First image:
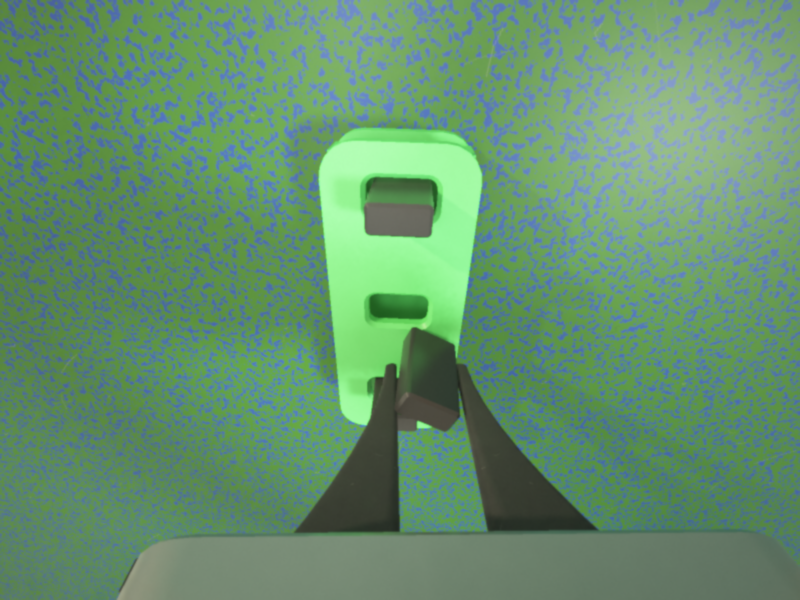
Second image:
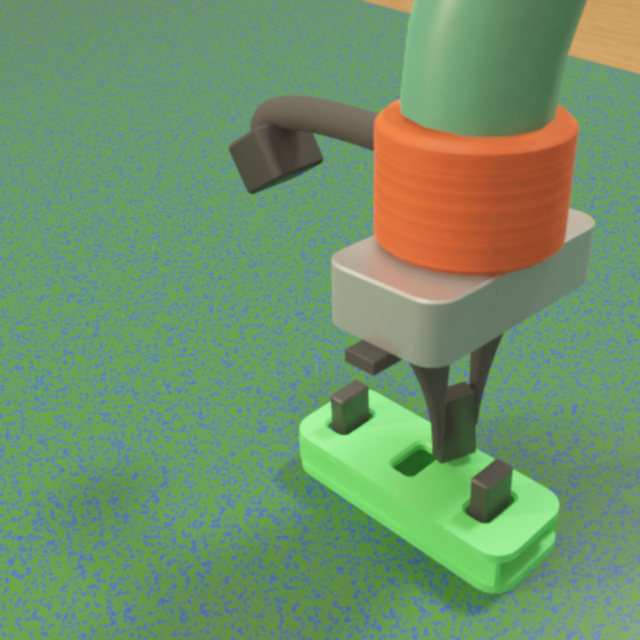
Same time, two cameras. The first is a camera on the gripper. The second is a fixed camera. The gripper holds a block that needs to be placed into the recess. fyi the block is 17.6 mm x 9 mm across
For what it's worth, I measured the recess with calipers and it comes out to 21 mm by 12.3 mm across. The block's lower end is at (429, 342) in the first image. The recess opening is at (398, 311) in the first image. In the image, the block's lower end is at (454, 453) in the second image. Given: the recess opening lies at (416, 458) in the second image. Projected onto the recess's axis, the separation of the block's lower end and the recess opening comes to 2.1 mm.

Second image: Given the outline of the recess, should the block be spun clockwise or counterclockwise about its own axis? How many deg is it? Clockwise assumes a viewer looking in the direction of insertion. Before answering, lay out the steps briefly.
Across its tip, its midline runs from (437, 459) to (470, 447)
Matched to the recess, that would run from (442, 463) to (465, 444)
So it's rolled about 24° clockwise
So: Counterclockwise, 24 degrees
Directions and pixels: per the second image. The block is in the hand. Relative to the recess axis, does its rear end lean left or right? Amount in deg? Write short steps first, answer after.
Tip at (454, 453)
30 mm back along its center line: (451, 398)
If it were straight, that would be at (456, 398)
The difference has a component of 5.0 px left
At about 2.46 px/mm, that's 5.0 / 2.46 = 2.0 mm
Its rear end leans asin(2.0 / 30) = 4° that way, so its tip points right
So: Left, 4 degrees
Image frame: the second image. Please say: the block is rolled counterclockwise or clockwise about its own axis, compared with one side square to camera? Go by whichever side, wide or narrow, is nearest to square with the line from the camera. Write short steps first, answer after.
Across its tip, its midline runs from (437, 459) to (470, 447)
Square to the camera, that would run from (435, 453) to (472, 453)
So it's rolled about 25° counterclockwise
So: Counterclockwise
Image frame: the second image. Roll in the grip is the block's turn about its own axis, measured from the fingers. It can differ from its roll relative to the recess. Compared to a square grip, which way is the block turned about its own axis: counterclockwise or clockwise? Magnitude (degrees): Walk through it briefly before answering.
Across its tip, its midline runs from (437, 459) to (470, 447)
Square in the fingers, that would run from (442, 463) to (465, 444)
So it's rolled about 24° clockwise
So: Clockwise, 24 degrees
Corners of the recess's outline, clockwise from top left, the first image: (367, 295), (429, 298), (427, 327), (368, 324)
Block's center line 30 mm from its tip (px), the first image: (427, 405)
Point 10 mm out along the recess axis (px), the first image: (396, 329)
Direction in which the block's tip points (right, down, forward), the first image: [0.09, -0.50, 0.86]
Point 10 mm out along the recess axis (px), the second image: (416, 440)
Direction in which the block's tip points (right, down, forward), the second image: [0.12, 0.84, 0.53]
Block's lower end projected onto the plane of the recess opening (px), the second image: (454, 457)
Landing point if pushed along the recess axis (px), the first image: (429, 339)
